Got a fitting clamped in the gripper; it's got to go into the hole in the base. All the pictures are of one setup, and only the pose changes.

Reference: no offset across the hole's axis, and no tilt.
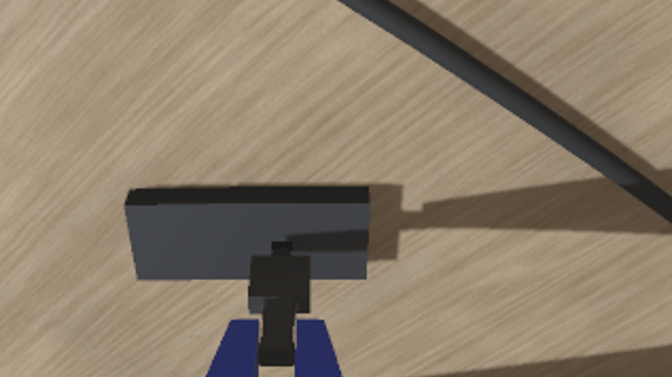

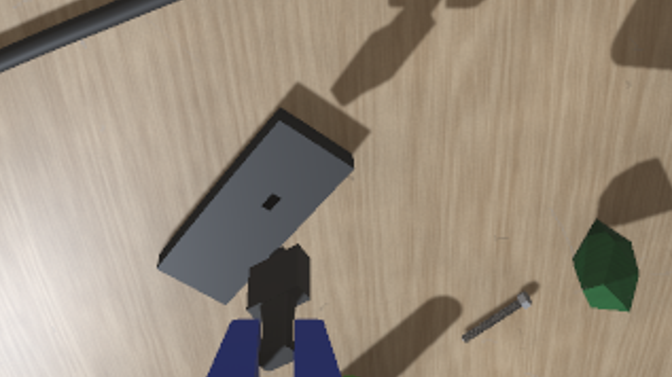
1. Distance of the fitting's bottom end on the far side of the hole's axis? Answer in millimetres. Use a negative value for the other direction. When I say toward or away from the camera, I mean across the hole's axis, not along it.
0.5
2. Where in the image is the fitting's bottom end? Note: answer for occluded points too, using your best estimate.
(279,249)
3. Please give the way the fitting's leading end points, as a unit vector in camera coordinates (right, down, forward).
[-0.01, -0.72, 0.69]

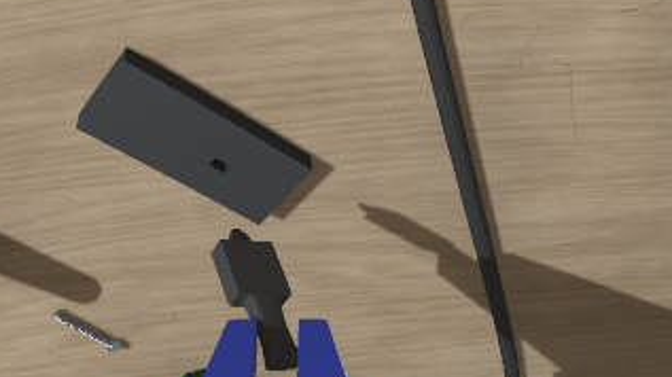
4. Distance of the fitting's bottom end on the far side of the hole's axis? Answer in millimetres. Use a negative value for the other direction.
-2.3
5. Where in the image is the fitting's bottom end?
(235,230)
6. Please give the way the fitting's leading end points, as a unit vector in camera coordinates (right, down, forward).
[-0.33, -0.85, 0.42]

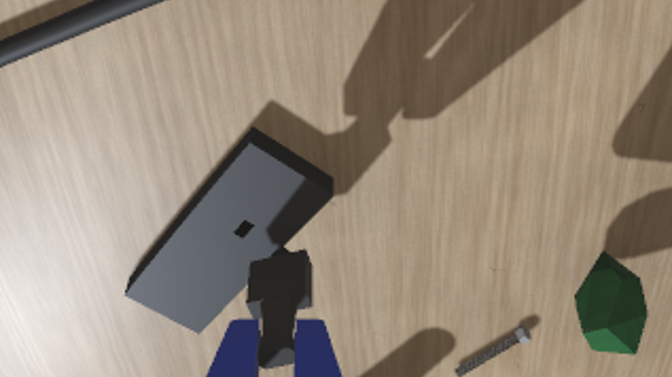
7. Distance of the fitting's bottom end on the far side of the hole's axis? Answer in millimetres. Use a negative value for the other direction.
5.1
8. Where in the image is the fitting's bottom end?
(281,250)
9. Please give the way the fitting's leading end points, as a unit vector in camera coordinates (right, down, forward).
[0.00, -0.71, 0.70]

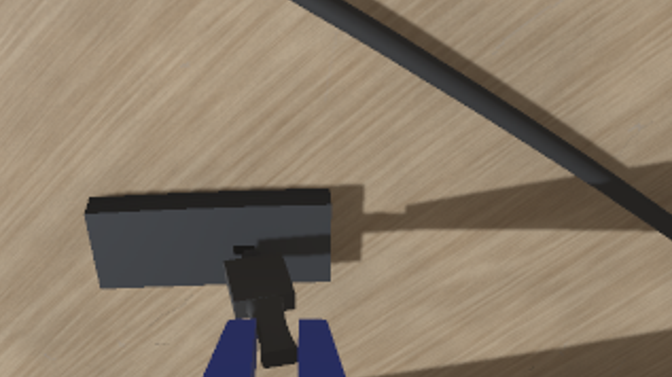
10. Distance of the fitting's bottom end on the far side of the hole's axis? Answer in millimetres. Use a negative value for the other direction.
0.0
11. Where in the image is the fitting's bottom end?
(249,251)
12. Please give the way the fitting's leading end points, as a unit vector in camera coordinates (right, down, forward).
[-0.24, -0.70, 0.68]
